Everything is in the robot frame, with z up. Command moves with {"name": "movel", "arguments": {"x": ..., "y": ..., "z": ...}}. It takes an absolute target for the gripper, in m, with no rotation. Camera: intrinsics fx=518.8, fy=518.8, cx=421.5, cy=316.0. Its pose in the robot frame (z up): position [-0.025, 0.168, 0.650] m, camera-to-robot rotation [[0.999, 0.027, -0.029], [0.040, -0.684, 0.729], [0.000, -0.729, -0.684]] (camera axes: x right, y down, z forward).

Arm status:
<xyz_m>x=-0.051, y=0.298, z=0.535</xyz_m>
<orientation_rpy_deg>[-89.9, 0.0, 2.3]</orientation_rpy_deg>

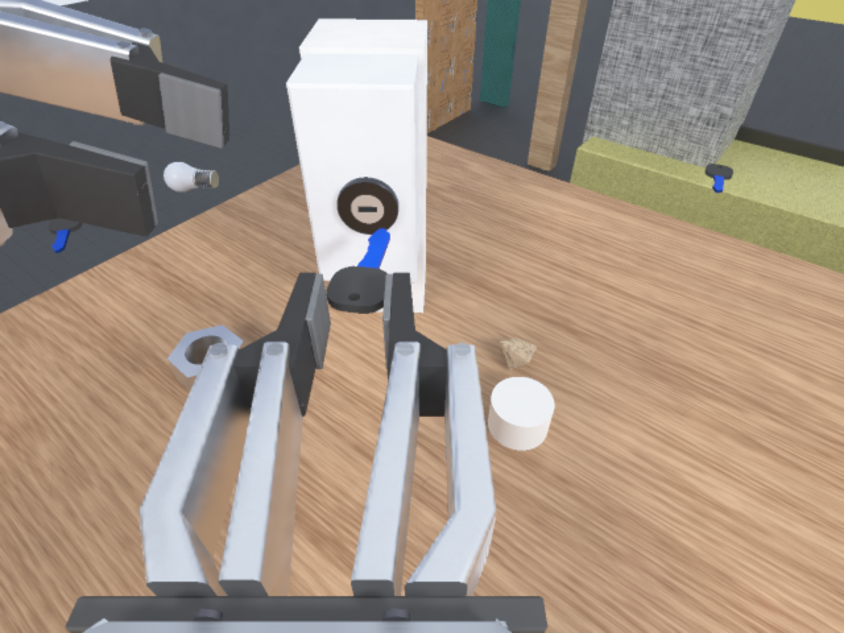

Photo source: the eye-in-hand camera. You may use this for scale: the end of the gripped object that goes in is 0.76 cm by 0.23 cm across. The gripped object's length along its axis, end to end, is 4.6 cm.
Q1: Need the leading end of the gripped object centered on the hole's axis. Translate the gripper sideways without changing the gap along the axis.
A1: {"name": "movel", "arguments": {"x": -0.059, "y": 0.298, "z": 0.534}}
